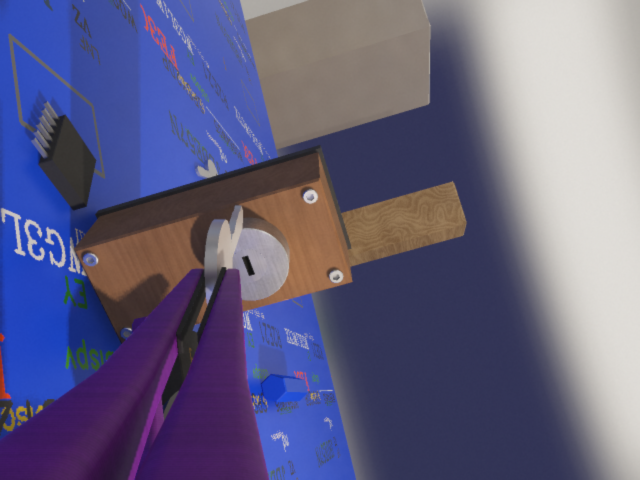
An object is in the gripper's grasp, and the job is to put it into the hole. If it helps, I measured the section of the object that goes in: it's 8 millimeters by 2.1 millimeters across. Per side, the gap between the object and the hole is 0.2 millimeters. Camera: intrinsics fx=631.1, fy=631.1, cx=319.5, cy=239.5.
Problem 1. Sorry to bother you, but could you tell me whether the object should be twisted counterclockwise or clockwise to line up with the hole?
Counterclockwise
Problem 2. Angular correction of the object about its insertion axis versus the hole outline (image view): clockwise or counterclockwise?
counterclockwise
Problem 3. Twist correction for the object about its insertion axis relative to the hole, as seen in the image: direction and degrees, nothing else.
counterclockwise 17°
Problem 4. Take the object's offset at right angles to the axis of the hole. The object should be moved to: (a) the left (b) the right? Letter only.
b
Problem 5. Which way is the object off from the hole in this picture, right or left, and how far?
Left, 6.9 mm
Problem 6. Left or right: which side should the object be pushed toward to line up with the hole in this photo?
right
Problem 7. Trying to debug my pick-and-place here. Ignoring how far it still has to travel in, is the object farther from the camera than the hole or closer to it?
Closer
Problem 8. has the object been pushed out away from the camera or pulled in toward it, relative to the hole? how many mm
pulled in toward the camera, 27.9 mm
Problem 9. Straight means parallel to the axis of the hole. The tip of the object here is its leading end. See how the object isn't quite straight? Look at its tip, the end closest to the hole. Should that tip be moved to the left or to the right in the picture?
Left
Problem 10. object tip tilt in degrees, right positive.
2
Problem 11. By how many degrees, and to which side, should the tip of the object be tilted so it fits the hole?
2° to the left
